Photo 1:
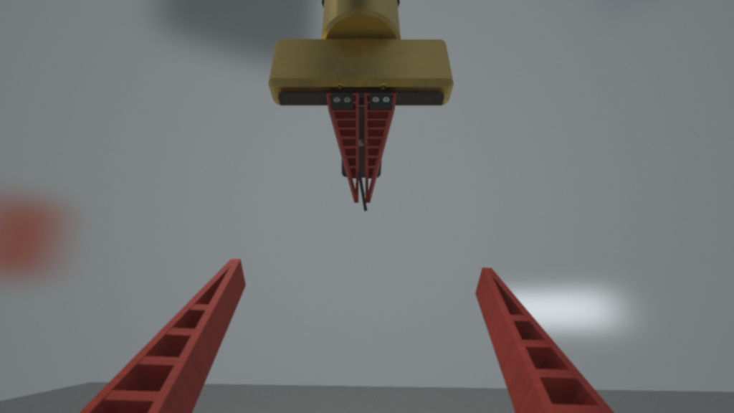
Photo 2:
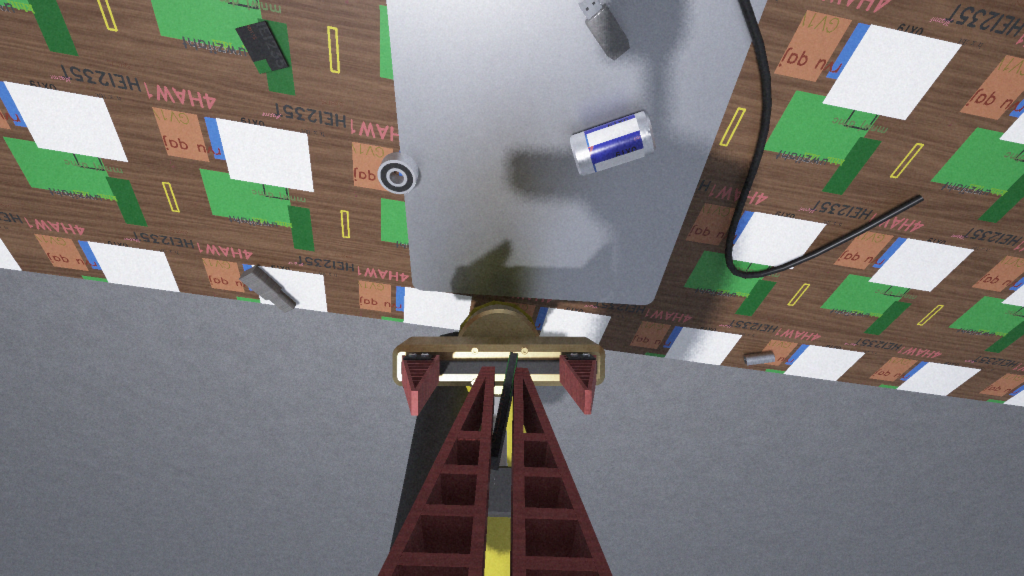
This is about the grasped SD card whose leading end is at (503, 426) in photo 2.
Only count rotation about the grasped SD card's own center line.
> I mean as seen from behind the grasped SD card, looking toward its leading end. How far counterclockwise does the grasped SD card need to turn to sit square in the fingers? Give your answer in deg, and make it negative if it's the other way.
9
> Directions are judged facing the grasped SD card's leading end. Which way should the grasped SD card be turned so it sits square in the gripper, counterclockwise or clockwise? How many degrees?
Clockwise, 9°
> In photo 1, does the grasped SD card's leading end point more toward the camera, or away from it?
Toward
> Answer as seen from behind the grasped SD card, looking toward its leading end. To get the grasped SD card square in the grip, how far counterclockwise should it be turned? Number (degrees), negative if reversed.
9
